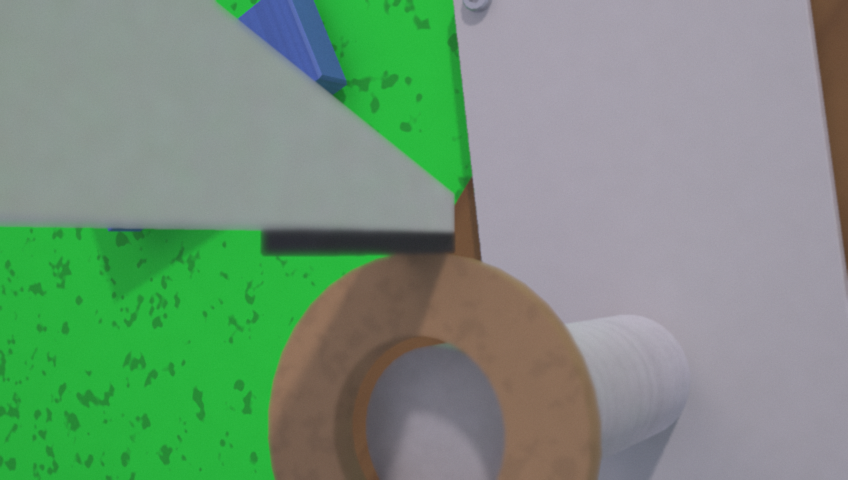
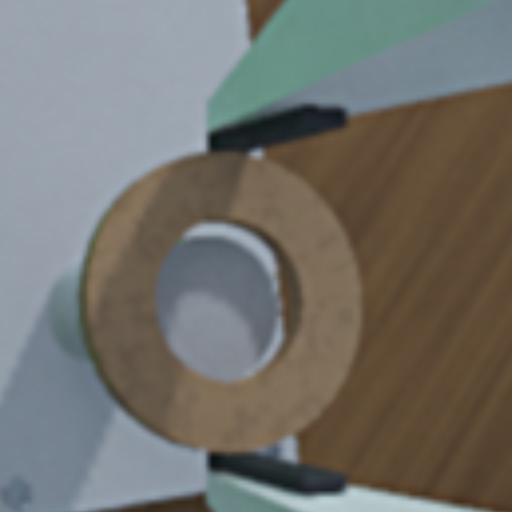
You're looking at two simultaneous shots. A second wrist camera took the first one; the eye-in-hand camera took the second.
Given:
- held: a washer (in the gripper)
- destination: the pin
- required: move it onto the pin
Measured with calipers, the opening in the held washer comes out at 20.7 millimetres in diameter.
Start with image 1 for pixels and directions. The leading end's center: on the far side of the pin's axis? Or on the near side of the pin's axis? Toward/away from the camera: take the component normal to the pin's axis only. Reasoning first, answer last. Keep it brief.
Image 1: leading end at [432, 429], pin at [438, 435]
Image 2: leading end at [218, 302], pin at [208, 310]
Let g be the gap along the axis, d the offset away from image 1's camera, and s the offset downward in image 1
s ≈ -0.8 mm
In image 1 it looks 0.4 mm out along the axis: 0.54 g + 0.84 d + 0.01 s = 0.4
In image 2 it looks 1.3 mm out along the axis: 0.32 g - 0.89 d + 0.32 s = 1.3
Solving: g = 2.2 mm, d = -0.9 mm
Final answer: Near side
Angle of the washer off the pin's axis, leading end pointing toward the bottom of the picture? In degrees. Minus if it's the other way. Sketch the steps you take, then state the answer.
Leading end at [432, 429]
10 mm back along its center line: [387, 438]
If it were straight, that would be at [380, 444]
The difference has a component of 4.4 px toward the top of the picture
At about 10.0 px/mm, that's 4.4 / 10.0 = 0.4 mm
Its back end leans asin(0.4 / 10) = 2° that way, so its leading end points toward the bottom of the picture
Final answer: 2
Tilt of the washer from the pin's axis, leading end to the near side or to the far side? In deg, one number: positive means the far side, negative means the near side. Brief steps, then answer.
If it were straight, the washer would be seen about 33° from end-on
It's seen about 28° from end-on
Its back end leans 33 - 28 = 5° to the near side, so its leading end points to the far side
Final answer: 5
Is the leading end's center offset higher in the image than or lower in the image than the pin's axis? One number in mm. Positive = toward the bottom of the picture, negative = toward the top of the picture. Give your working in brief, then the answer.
Leading end at [432, 429], pin at [438, 435]
Gap along the axis ≈ 2.2 mm
Pushed straight on, it lands at [442, 426]
Its miss has a component of 7.2 px toward the top of the picture
Scale that way ≈ 9.06 px/mm
Offset = 7.2 / 9.06 = 0.8 mm
Final answer: -0.8
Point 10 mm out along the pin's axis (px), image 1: [388, 450]
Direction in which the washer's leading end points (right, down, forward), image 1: [0.47, 0.08, 0.88]
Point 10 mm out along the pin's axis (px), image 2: [234, 311]
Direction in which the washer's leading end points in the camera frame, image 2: [-0.43, 0.07, 0.90]
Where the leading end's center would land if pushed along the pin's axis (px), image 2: [213, 302]
